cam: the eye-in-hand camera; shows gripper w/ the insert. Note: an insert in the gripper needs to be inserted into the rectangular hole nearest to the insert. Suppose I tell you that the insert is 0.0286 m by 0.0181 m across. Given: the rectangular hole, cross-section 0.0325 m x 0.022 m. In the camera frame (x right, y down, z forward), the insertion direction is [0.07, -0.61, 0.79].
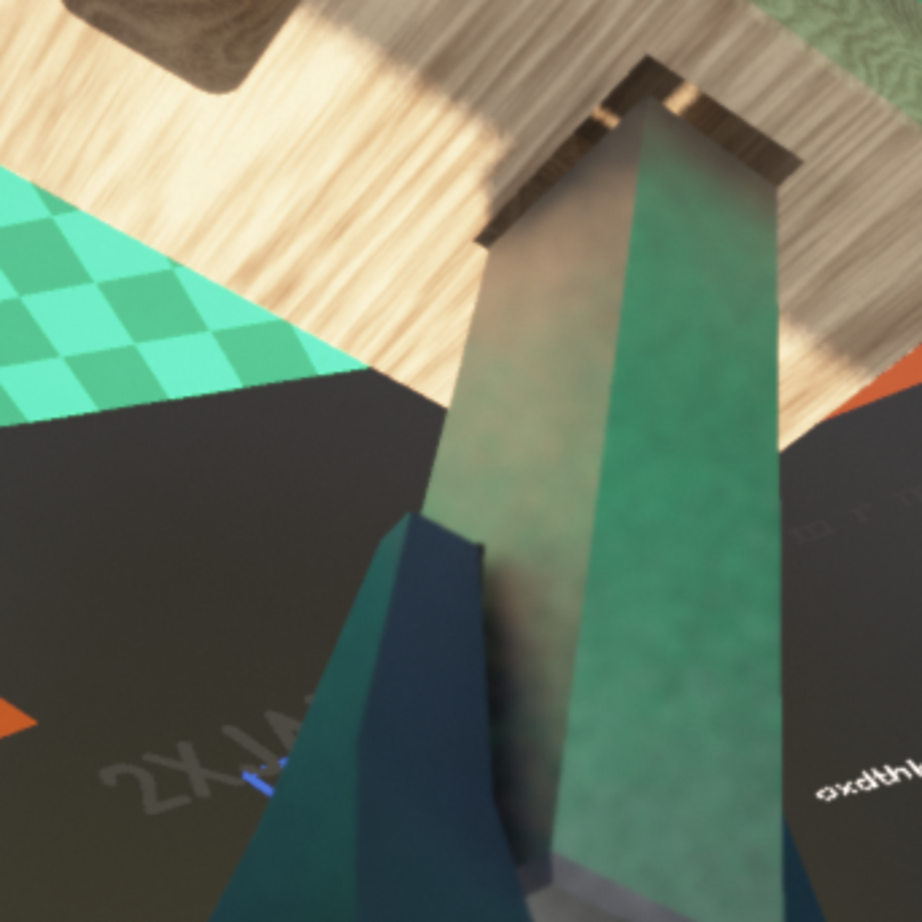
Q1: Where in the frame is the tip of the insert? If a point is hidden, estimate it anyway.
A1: (629, 212)
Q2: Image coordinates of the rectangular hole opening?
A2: (633, 202)
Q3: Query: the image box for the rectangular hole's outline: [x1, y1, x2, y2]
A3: [471, 53, 805, 330]
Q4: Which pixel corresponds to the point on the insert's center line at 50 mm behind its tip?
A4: (579, 587)
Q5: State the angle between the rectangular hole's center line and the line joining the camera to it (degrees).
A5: 37.9 deg
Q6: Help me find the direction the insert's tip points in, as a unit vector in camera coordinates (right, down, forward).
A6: [0.12, -0.61, 0.78]
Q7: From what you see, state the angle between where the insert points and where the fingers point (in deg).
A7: 8.6 deg
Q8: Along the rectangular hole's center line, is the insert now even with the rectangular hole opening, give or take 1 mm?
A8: Yes
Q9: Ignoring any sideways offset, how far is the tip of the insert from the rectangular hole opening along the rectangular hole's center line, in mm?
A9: 0.9 mm
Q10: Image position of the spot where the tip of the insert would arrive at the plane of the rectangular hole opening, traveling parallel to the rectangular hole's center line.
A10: (629, 207)
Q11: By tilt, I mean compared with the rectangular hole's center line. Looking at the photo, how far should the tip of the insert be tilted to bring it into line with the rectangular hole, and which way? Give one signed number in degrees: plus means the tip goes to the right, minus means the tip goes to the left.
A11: -3.0°
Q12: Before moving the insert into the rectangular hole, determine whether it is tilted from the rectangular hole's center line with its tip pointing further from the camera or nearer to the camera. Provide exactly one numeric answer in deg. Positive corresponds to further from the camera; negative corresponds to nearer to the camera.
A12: -0.3
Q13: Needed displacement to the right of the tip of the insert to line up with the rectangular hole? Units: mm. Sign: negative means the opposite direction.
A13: 0.4
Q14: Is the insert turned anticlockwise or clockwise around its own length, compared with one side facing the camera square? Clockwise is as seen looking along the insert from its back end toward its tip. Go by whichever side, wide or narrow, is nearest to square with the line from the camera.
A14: Clockwise
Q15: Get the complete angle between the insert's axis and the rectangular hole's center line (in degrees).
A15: 3.0 deg
